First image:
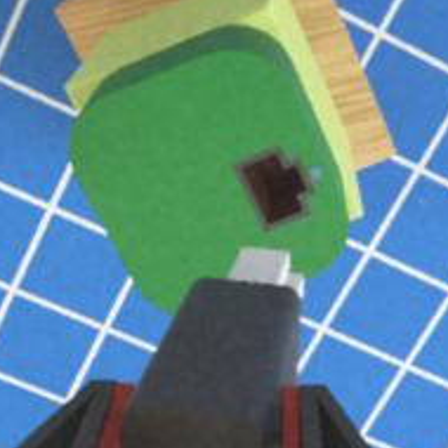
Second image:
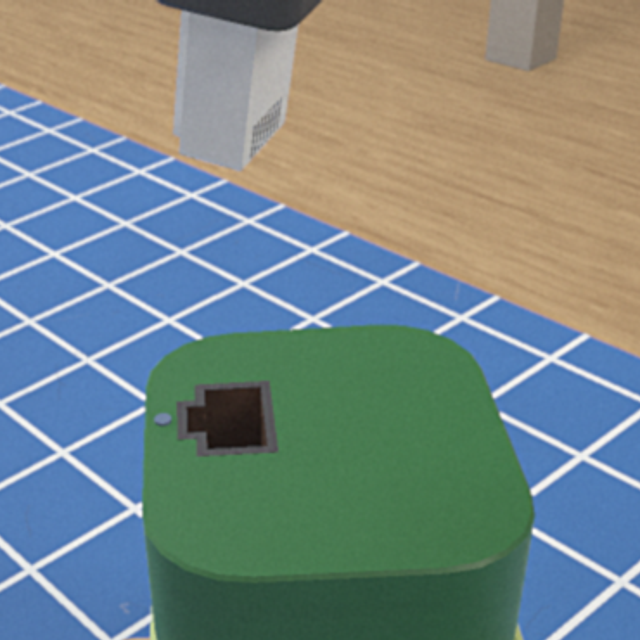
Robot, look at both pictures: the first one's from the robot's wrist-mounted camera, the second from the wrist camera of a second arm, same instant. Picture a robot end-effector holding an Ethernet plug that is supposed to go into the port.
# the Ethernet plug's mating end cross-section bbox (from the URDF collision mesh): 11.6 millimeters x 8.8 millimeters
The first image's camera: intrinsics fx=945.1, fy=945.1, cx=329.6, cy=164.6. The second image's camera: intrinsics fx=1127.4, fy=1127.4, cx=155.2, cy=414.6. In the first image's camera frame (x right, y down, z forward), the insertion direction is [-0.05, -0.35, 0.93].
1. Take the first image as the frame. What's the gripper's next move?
Tilt the Ethernet plug's rear end 9° right, pivoting on its tip. Turn it 25° counterclockwise, as seen from its rear end. Shift the Ethernet plug 0.07 cm right and 0.09 cm to the near side. Then slide it straight in.
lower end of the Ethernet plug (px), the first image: (264, 285)
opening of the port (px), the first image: (272, 189)
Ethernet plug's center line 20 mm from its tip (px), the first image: (237, 357)
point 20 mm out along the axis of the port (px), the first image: (270, 237)
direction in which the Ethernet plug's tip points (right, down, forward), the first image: [0.10, -0.32, 0.94]
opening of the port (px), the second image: (234, 417)
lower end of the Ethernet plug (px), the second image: (232, 139)
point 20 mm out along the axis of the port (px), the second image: (228, 267)
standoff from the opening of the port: 3.43 cm
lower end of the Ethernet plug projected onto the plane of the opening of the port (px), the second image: (242, 414)
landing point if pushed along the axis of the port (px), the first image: (268, 194)
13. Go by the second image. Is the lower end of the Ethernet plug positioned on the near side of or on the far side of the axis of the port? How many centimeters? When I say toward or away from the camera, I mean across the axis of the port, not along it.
0.05 cm to the far side
